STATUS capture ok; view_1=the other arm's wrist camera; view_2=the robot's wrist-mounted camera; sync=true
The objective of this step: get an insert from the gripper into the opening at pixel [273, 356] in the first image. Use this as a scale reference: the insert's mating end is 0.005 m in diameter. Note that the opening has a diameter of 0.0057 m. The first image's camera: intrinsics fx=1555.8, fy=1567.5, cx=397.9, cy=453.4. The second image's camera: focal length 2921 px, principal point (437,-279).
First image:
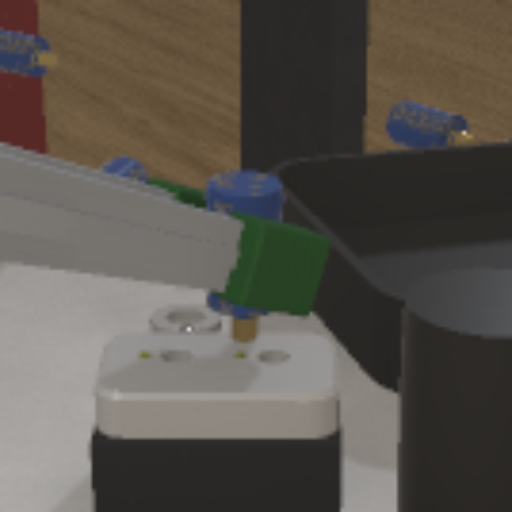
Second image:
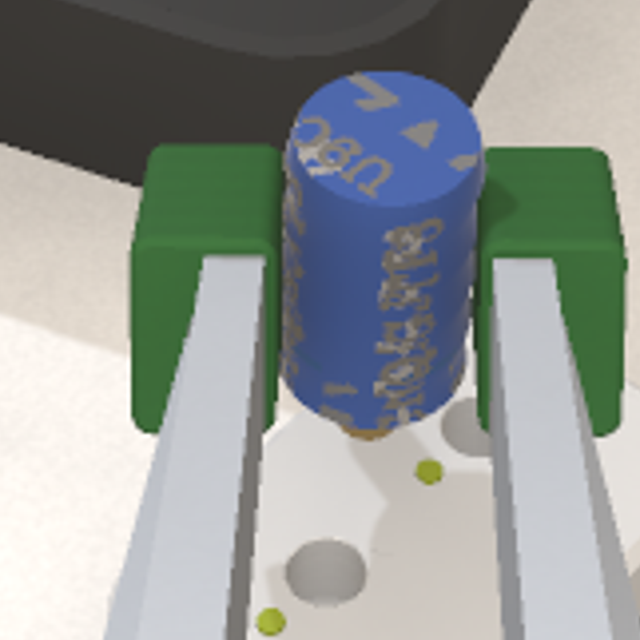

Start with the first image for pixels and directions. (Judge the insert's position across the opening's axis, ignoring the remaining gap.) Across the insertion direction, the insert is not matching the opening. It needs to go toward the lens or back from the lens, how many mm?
Toward the lens, 6.5 mm.
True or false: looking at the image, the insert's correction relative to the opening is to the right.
True
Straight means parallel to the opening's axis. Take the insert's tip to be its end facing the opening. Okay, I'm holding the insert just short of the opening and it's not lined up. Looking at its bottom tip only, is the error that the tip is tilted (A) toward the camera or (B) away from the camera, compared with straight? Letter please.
B
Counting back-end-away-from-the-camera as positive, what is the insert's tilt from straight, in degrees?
-2 degrees
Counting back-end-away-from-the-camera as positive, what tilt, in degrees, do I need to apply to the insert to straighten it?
2 degrees
